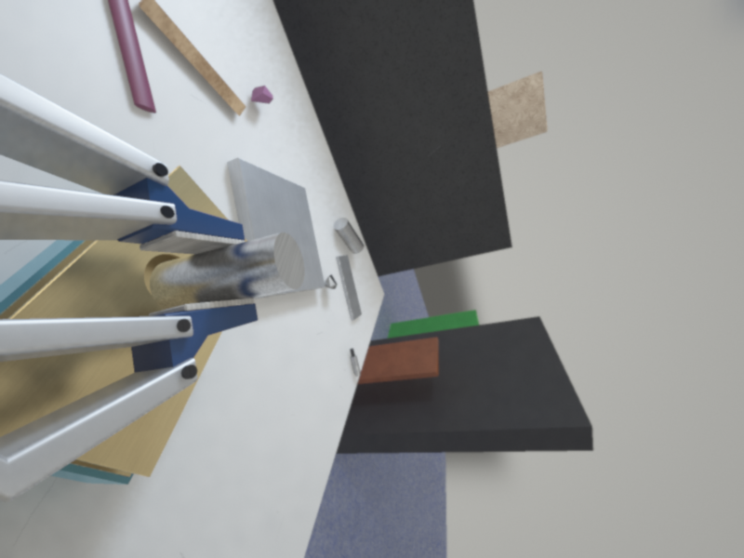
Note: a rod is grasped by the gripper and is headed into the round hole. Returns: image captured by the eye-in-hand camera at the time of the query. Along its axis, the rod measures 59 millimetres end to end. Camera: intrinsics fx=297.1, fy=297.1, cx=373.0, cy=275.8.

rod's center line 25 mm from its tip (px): (220, 276)
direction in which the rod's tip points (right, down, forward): [-0.96, 0.19, 0.22]
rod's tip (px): (175, 287)
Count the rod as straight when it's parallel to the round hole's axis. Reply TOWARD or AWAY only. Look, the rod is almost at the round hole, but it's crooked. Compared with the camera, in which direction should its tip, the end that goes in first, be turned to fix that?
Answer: AWAY
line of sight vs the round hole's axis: 38 degrees
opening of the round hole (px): (171, 279)
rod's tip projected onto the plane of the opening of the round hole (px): (157, 291)
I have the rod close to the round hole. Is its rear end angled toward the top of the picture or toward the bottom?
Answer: Bottom
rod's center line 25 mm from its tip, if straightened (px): (215, 275)
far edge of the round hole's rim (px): (193, 273)
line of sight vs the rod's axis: 44 degrees
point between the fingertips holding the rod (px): (233, 276)
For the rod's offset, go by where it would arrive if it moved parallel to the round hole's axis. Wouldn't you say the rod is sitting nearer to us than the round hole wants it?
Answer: Yes
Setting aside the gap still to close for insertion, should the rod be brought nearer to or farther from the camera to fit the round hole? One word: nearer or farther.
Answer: farther
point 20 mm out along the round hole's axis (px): (201, 270)
